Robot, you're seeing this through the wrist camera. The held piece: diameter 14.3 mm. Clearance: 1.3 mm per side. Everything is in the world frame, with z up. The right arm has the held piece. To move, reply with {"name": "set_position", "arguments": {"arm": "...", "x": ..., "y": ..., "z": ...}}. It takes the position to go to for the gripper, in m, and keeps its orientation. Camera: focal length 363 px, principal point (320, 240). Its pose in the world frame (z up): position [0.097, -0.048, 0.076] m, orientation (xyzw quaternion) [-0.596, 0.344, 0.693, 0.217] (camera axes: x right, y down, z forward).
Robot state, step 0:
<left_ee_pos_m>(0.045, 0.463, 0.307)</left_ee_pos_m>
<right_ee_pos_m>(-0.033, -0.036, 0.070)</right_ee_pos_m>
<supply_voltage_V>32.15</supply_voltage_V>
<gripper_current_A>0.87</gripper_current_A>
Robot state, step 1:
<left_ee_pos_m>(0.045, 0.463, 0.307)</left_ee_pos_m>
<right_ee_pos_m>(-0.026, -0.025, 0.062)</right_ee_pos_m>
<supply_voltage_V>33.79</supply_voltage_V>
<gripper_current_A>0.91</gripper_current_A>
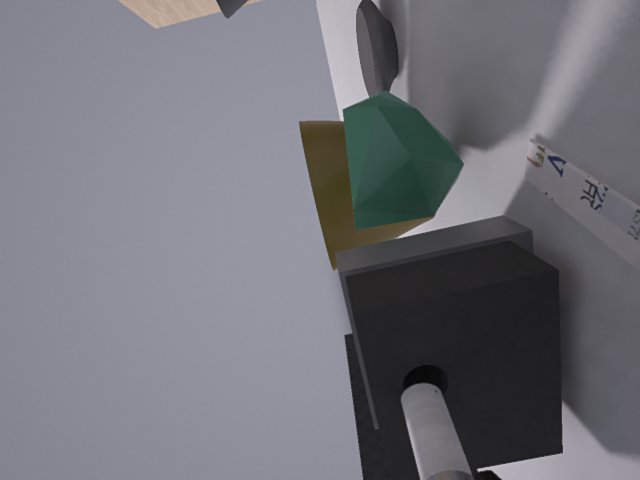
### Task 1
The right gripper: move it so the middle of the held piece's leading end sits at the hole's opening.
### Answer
{"name": "set_position", "arguments": {"arm": "right", "x": -0.026, "y": -0.021, "z": 0.059}}
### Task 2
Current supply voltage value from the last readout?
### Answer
33.79 V
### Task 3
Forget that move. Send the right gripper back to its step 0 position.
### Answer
{"name": "set_position", "arguments": {"arm": "right", "x": -0.033, "y": -0.036, "z": 0.070}}
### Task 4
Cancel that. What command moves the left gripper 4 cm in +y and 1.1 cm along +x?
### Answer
{"name": "set_position", "arguments": {"arm": "left", "x": 0.056, "y": 0.503, "z": 0.307}}
